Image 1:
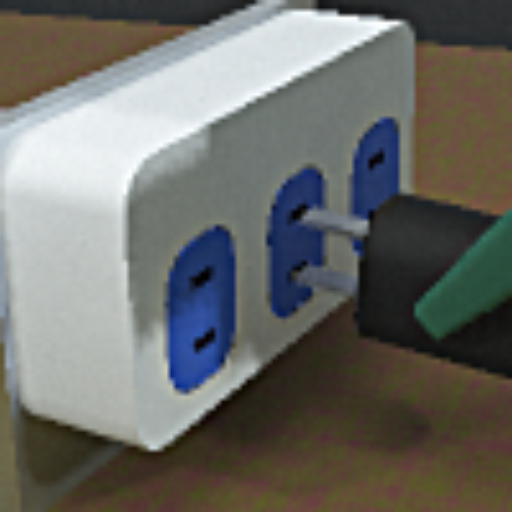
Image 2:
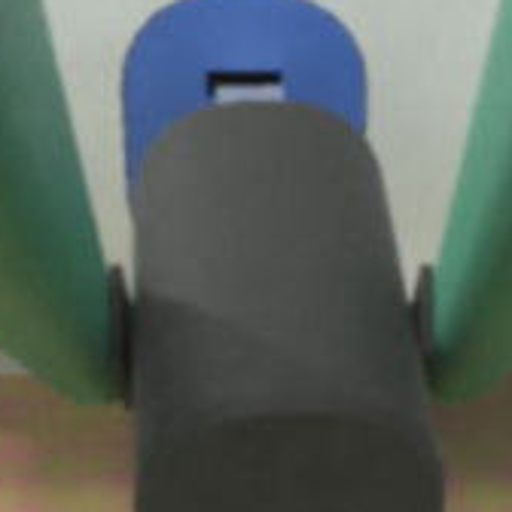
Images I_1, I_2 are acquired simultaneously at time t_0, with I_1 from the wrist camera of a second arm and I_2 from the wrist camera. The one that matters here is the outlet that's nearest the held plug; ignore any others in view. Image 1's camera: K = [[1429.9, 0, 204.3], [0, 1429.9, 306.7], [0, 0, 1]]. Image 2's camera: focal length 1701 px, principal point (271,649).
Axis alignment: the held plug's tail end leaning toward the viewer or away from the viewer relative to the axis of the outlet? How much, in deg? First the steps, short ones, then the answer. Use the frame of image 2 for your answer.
Tip at (249,152)
50 mm back along its center line: (281,471)
If it were straight, that would be at (243,429)
The difference has a component of 42.5 px away from the viewer
At about 10.85 px/mm, that's 42.5 / 10.85 = 3.9 mm
Its tail end leans asin(3.9 / 50) = 4° that way, so its tip points toward the viewer
So: 4 deg away
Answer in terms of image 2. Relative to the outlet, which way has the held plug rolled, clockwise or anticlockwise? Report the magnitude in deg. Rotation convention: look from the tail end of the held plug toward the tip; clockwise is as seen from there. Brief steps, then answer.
Across its tip, its midline runs from (217,153) to (281,151)
Matched to the outlet, that would run from (217,153) to (281,151)
So it's rolled about 0°
So: 0 deg
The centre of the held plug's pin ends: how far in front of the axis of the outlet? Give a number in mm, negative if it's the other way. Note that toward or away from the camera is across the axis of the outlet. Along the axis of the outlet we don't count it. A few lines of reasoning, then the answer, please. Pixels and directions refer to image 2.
Image 2: tip at (249,152), outlet at (244,146)
Image 1: tip at (302,244), outlet at (297,242)
Let g be the gap along the axis, d the offset away from image 2's camera, and s the offset to the right in image 2
s ≈ 0.5 mm
In image 2 it looks 0.6 mm out along the axis: 0.4 g + 0.92 d = 0.6
In image 1 it looks 1.0 mm out along the axis: 0.89 g + 0.18 d + 0.41 s = 1.0
Solving: g = 0.8 mm, d = 0.3 mm
So: -0.3
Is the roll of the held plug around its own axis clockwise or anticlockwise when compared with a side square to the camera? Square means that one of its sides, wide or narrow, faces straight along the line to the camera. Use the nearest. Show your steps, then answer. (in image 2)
Across its tip, its midline runs from (217,153) to (281,151)
Square to the camera, that would run from (218,156) to (281,149)
So it's rolled about 5° clockwise
So: clockwise
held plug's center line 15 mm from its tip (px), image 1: (371,262)
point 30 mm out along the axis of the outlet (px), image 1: (435,271)
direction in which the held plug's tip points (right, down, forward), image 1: [-0.87, -0.25, 0.41]
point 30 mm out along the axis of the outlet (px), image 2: (240,293)
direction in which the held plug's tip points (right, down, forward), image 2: [-0.06, -0.70, 0.71]
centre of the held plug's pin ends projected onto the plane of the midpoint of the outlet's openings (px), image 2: (249,149)
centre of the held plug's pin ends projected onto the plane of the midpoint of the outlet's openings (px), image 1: (298,243)
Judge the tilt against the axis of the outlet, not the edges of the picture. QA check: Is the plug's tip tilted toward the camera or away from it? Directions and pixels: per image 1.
The tip is tilted 5° toward the camera.
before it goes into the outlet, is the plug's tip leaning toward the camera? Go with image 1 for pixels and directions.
yes
